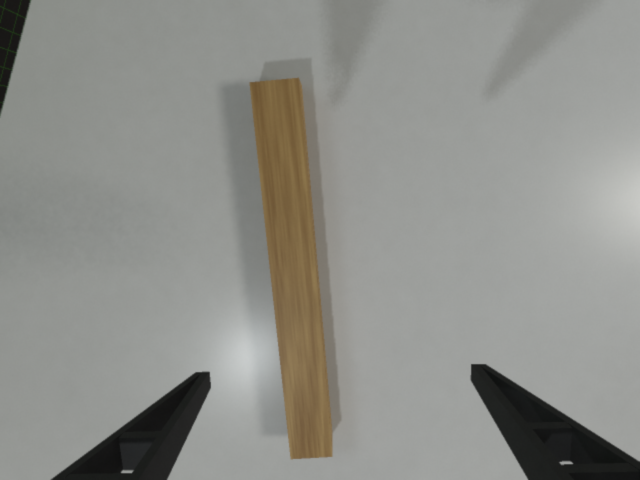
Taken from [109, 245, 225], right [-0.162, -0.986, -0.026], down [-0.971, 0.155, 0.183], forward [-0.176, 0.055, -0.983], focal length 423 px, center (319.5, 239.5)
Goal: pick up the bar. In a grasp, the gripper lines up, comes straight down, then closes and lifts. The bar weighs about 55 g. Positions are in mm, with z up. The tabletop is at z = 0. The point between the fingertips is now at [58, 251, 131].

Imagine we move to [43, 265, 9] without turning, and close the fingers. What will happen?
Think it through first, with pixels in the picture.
Open fingertips: [254, 293] and [372, 289]
Their height above the table: 9 mm
Way in: clear.
The fingers overlap it by 11 mm from their tips.
Width at the pads: 23 mm
Once gripped, the pads press on it head-on.
Weight: about 55 g
Center of mass: [296, 279], 8 mm horizontally from the middle of where it's gripped
The pads can hold that.
Answer: It's held firmly, and lifts cleanly.

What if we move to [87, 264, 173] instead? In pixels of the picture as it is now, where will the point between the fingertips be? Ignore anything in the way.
[213, 344]

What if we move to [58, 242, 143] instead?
[382, 397]

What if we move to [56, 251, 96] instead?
[338, 326]

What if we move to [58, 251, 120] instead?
[338, 355]

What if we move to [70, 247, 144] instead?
[347, 352]

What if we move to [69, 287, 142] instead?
[164, 378]

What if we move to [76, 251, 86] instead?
[328, 260]

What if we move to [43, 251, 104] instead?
[344, 375]
